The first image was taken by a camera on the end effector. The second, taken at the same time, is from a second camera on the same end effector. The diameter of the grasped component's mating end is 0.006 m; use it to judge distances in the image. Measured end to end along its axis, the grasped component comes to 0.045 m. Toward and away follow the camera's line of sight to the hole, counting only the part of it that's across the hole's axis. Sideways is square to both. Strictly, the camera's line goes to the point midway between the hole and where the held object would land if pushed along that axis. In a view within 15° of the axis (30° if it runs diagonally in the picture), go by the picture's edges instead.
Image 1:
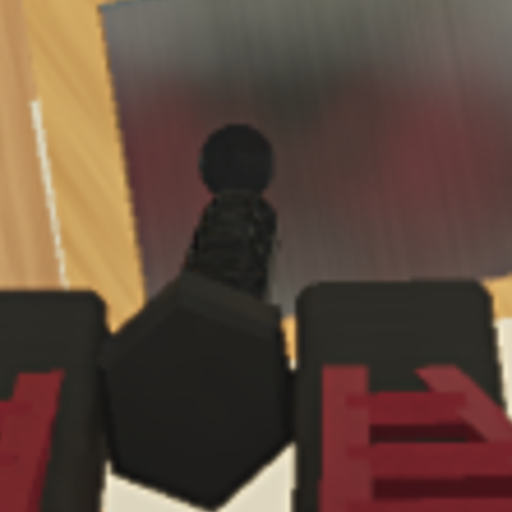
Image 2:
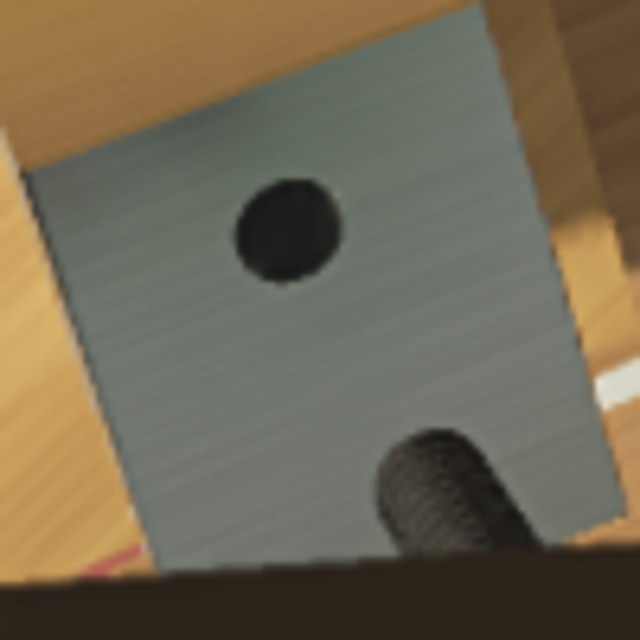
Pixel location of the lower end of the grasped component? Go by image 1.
x=239, y=230

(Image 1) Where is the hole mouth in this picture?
x=237, y=163

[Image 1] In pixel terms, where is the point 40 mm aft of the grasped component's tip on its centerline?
x=200, y=380

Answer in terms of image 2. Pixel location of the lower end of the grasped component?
x=428, y=480

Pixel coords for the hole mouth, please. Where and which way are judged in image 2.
x=289, y=231

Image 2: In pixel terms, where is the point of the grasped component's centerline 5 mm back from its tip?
x=455, y=526

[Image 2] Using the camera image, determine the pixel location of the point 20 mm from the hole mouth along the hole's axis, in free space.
x=371, y=367

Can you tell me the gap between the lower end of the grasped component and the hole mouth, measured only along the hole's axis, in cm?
3.0 cm

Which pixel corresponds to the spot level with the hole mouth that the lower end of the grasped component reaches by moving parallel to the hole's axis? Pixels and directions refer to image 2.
x=294, y=256

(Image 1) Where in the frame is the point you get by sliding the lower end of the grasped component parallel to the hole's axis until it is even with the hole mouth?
x=256, y=161

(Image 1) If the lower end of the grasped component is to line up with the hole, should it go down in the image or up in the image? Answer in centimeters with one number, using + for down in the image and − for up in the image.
0.0
